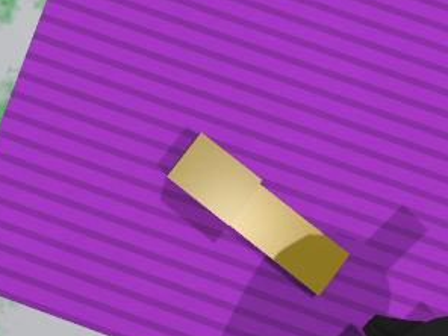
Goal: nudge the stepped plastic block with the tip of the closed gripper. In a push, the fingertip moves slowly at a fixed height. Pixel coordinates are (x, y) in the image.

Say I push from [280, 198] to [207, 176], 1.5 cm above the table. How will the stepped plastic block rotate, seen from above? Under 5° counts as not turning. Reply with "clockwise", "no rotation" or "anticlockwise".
anticlockwise
